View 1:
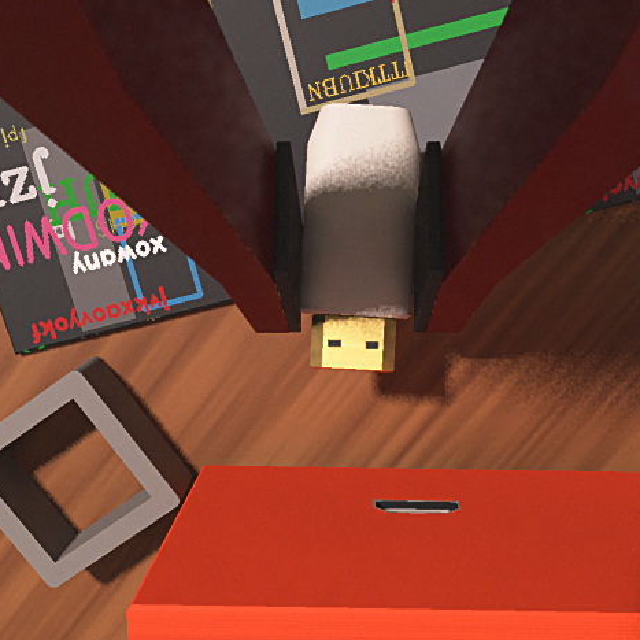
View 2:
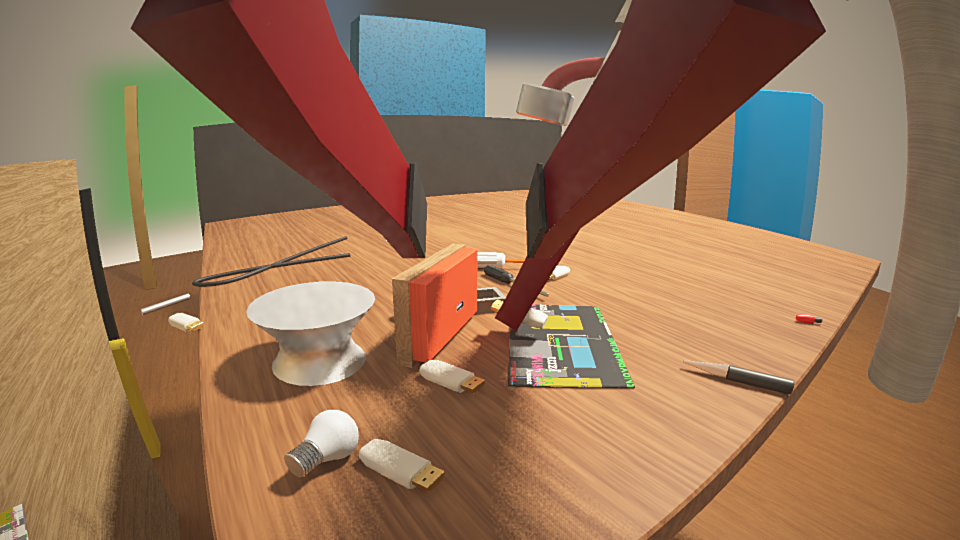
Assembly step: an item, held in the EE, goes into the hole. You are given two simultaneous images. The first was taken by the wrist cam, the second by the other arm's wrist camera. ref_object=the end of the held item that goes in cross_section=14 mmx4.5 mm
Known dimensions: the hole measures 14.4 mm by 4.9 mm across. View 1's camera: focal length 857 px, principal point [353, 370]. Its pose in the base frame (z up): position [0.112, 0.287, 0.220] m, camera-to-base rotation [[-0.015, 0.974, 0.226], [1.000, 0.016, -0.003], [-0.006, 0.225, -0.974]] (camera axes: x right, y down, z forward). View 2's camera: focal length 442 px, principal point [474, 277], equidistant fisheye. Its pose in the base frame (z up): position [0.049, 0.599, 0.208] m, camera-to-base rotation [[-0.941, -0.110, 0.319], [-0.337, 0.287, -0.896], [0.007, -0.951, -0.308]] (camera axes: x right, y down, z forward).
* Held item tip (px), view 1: [351, 369]
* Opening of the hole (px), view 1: [416, 506]
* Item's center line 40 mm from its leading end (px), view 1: [364, 129]
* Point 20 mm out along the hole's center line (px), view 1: [420, 395]
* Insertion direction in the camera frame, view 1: [-0.01, 0.97, 0.23]
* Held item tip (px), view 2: [494, 304]
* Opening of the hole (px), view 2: [460, 305]
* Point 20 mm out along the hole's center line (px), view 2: [484, 309]
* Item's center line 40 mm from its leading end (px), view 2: [541, 320]
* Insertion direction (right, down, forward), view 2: [-0.94, -0.11, 0.32]
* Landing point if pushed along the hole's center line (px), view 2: [465, 300]
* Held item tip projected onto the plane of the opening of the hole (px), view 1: [349, 506]
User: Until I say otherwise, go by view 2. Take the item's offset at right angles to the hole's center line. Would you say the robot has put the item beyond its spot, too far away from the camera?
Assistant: Yes
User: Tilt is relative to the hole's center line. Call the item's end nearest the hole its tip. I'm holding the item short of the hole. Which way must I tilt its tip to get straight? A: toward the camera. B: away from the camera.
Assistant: B
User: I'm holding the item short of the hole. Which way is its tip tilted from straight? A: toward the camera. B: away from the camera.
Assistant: A
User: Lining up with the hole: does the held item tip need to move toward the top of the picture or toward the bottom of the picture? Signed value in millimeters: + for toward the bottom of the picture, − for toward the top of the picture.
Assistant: 5
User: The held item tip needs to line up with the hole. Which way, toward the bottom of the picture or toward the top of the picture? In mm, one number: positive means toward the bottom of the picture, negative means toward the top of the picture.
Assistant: 5
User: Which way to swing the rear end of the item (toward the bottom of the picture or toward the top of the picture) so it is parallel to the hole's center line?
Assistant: Up
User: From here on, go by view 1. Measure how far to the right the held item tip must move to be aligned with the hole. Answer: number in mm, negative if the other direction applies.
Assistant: 12
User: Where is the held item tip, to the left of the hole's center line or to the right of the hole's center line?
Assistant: Left
